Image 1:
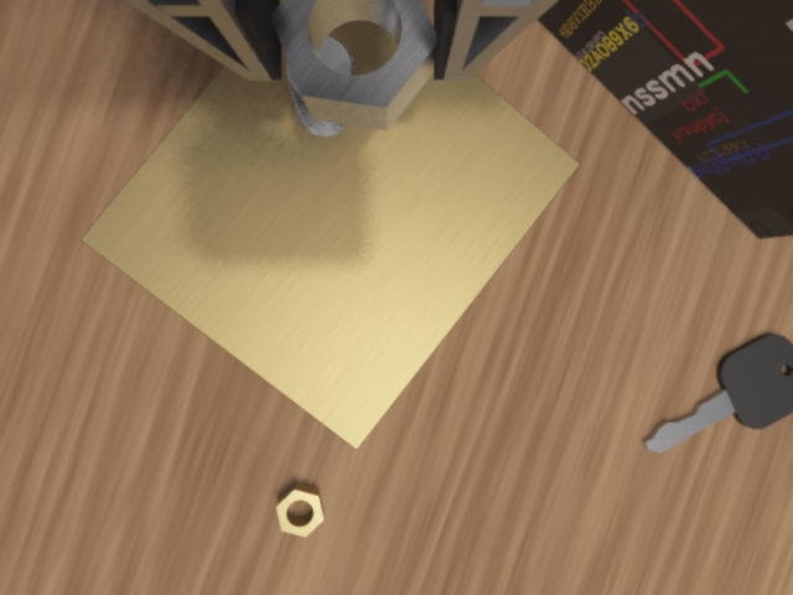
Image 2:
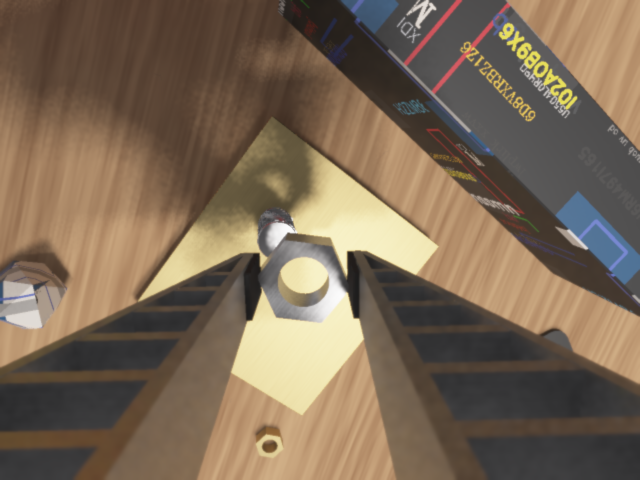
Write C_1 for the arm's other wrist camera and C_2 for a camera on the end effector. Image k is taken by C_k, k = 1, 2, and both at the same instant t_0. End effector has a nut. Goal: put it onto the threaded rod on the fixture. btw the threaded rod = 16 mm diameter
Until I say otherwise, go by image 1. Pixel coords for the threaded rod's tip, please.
(320, 66)
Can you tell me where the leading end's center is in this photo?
(359, 61)
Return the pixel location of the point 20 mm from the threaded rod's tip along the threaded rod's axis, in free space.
(316, 27)
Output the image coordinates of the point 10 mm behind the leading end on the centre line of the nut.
(356, 38)
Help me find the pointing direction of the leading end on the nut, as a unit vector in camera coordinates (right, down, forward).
[0.00, 0.00, 1.00]
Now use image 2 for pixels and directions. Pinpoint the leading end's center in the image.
(304, 270)
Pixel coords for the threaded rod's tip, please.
(277, 241)
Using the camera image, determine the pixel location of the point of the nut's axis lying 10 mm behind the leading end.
(303, 279)
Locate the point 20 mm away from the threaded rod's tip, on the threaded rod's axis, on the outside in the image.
(279, 255)
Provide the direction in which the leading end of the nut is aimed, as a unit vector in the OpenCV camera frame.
[-0.02, -0.21, 0.98]
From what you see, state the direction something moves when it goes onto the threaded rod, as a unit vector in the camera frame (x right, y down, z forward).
[-0.12, -0.23, 0.97]
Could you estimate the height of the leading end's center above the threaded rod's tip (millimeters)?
19.5 mm
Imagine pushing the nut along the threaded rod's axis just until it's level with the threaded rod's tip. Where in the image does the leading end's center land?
(300, 255)
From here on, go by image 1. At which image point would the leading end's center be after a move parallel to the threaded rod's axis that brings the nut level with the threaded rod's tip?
(356, 94)
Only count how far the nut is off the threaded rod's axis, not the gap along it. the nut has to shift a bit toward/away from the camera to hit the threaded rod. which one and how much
away, 6.1 mm
